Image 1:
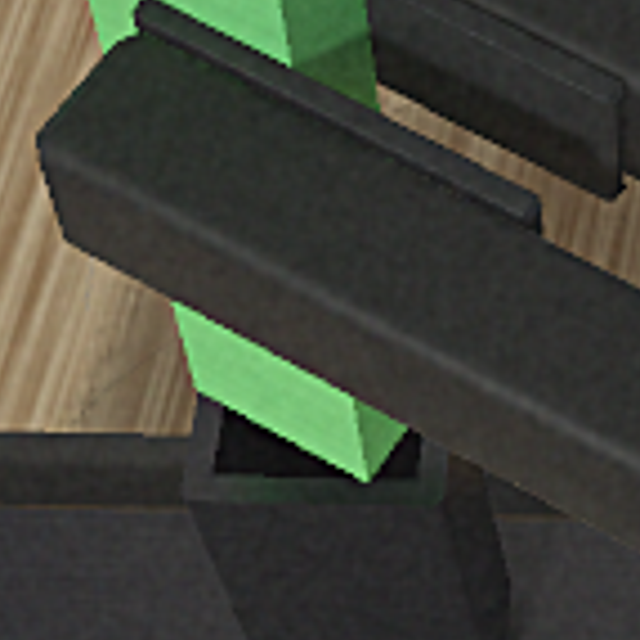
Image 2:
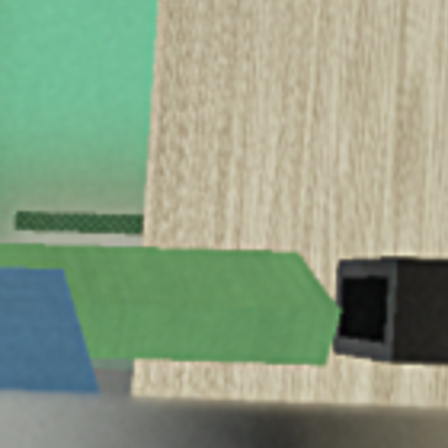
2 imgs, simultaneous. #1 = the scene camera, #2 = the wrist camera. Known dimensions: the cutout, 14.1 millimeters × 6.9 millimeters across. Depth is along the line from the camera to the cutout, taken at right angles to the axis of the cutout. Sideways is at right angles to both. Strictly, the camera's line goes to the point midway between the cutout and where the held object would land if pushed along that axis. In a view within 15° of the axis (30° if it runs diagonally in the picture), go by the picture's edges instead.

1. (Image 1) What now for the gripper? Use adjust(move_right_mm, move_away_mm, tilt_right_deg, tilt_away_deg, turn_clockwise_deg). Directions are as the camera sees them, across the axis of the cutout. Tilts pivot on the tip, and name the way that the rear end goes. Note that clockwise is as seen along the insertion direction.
adjust(0.0, 0.1, -3, 2, -27)
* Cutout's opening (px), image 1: (321, 433)
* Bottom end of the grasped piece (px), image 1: (309, 397)
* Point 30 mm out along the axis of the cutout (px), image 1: (240, 200)
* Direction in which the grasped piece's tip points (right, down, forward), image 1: [-0.07, 0.54, 0.84]
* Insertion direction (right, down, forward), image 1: [0.00, 0.55, 0.83]
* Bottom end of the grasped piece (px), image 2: (311, 306)
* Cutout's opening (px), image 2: (362, 308)
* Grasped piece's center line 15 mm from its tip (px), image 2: (168, 302)
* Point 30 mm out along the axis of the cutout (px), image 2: (73, 296)
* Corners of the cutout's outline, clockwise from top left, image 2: (342, 276), (389, 275), (385, 343), (338, 337)
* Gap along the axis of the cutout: 5.1 mm
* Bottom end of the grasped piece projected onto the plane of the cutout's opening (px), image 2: (362, 308)
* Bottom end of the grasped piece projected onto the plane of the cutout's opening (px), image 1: (321, 433)
